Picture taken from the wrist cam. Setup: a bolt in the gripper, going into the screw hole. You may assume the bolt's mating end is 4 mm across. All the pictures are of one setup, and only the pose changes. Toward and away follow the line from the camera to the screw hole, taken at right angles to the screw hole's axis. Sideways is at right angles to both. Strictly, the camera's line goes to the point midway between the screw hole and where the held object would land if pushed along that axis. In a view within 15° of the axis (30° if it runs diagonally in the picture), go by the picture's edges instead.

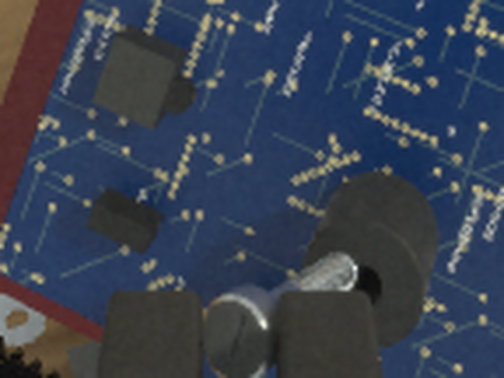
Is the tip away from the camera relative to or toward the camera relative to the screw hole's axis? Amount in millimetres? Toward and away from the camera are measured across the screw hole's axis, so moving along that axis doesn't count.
Toward, 1 mm

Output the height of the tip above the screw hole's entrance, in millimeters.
1 mm

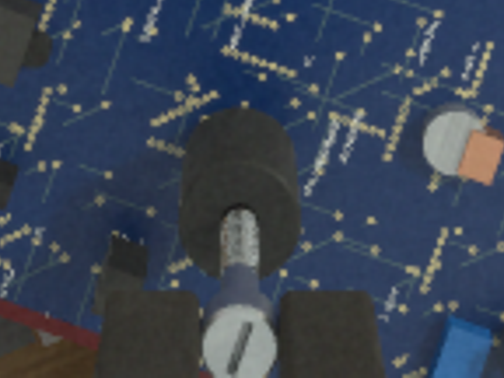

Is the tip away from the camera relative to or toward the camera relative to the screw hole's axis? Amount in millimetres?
0 mm

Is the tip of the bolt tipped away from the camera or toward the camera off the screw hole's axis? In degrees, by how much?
0°

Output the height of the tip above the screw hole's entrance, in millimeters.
1 mm

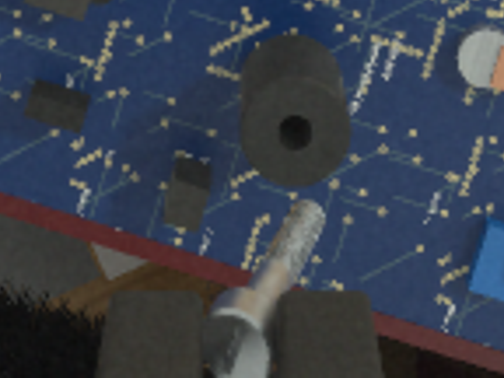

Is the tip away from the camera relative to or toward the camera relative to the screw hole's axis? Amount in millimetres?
Away, 1 mm

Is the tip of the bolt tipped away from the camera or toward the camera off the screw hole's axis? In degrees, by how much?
Toward, 3°

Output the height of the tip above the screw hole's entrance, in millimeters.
19 mm

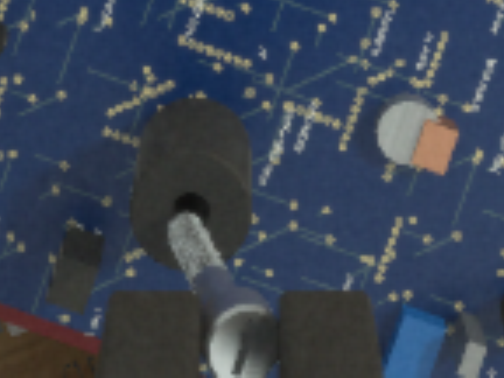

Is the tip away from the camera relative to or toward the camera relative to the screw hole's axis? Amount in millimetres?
Away, 1 mm

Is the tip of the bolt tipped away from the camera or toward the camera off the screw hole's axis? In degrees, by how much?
Away, 1°

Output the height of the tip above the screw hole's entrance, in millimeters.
2 mm

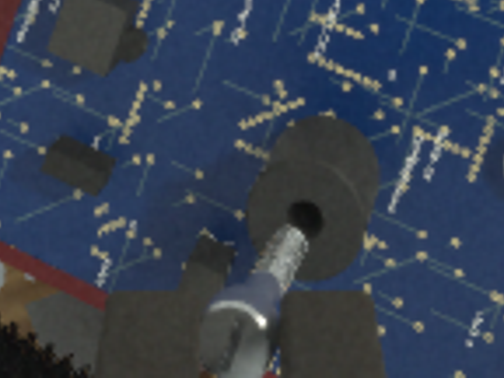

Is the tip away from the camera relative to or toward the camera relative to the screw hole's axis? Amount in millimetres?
Away, 1 mm

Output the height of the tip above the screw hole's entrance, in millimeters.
5 mm

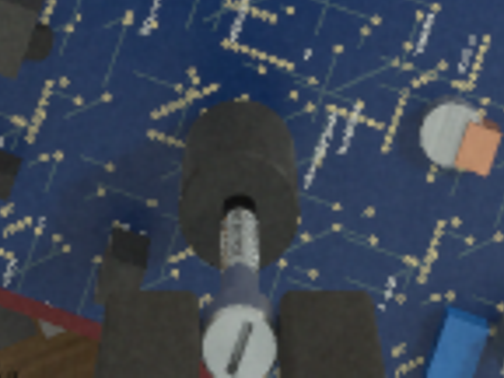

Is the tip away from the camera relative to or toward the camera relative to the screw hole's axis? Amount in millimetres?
0 mm

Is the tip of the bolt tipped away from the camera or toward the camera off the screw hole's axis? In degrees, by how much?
0°

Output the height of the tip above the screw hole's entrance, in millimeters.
3 mm

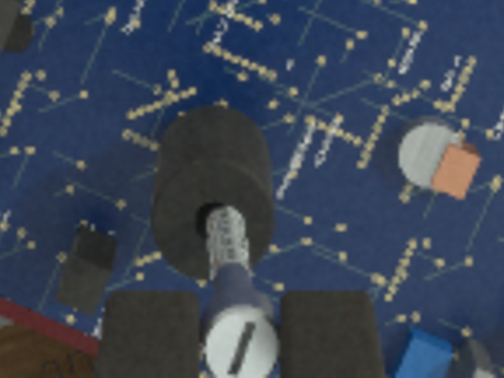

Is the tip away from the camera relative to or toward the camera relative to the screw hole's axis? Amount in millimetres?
0 mm

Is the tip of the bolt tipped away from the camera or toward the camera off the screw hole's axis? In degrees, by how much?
Toward, 1°

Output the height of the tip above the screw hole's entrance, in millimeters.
0 mm
